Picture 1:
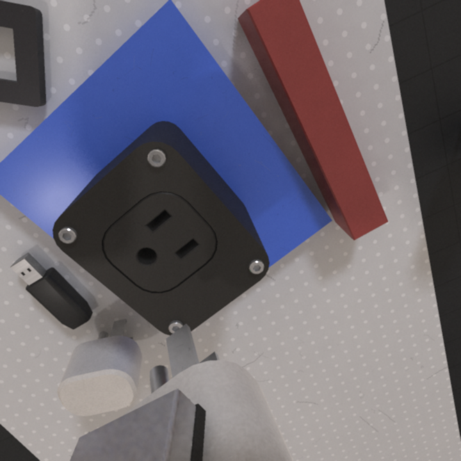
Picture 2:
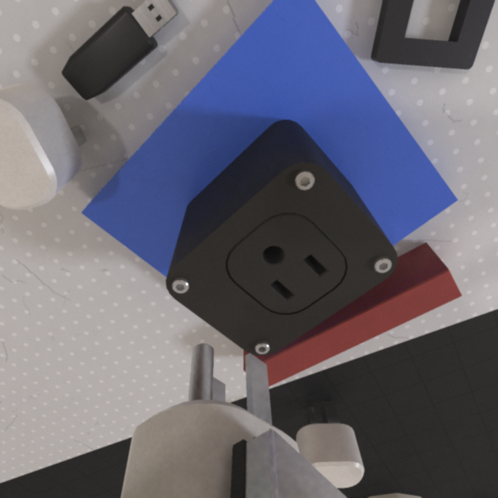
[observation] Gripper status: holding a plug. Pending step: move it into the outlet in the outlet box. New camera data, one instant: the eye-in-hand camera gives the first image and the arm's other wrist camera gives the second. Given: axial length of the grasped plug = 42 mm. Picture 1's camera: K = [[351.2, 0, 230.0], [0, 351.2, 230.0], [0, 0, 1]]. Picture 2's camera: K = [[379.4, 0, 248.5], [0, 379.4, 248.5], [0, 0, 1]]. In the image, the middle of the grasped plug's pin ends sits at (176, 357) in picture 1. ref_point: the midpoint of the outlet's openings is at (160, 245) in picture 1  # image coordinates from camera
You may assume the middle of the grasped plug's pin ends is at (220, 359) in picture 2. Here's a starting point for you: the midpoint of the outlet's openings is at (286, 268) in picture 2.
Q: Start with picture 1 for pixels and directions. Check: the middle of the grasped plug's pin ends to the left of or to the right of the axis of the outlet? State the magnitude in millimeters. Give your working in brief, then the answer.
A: Tip at (176, 357), outlet at (160, 245)
Gap along the axis ≈ 28.7 mm
Pushed straight in, it lands at (178, 294)
Its miss has a component of 21.3 px to the right
Scale that way ≈ 3.15 px/mm
Offset = 21.3 / 3.15 = 6.8 mm
So: right, 6.8 mm

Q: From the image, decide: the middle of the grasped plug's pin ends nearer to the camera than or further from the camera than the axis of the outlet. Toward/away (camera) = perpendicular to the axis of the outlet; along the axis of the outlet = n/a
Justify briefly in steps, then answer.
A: Picture 1: tip at (176, 357), outlet at (160, 245)
Picture 2: tip at (220, 359), outlet at (286, 268)
Let g be the gap along the axis, d the offset away from picture 1's camera, and s the offset to the right in picture 1
s ≈ 6.8 mm
In picture 1 it looks 28.2 mm out along the axis: 0.45 g + 0.89 d - 0.06 s = 28.2
In picture 2 it looks 18.1 mm out along the axis: 0.57 g - 0.2 d + 0.8 s = 18.1
Solving: g = 28.4 mm, d = 17.8 mm
So: further

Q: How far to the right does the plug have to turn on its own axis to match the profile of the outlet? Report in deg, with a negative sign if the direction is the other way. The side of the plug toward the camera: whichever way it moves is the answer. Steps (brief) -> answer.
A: Across its tip, its midline runs from (151, 376) to (201, 338)
Matched to the outlet, that would run from (153, 377) to (200, 337)
So it's rolled about 5° to the right
So: -5

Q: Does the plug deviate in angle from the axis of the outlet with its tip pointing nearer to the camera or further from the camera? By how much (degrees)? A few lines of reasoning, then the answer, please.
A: Tip at (176, 357)
10 mm back along its center line: (182, 387)
If it were straight, that would be at (175, 389)
The difference has a component of 1.0 px nearer to the camera
At about 3.17 px/mm, that's 1.0 / 3.17 = 0.3 mm
Its back end leans asin(0.3 / 10) = 2° that way, so its tip points further from the camera
So: further, 2 degrees
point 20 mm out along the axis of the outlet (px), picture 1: (155, 280)
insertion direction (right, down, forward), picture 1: [-0.12, -0.40, 0.91]
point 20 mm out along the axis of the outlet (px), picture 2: (295, 314)
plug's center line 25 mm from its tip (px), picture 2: (218, 479)
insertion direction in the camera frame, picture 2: [-0.02, -0.52, 0.86]
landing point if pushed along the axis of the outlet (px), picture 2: (225, 285)
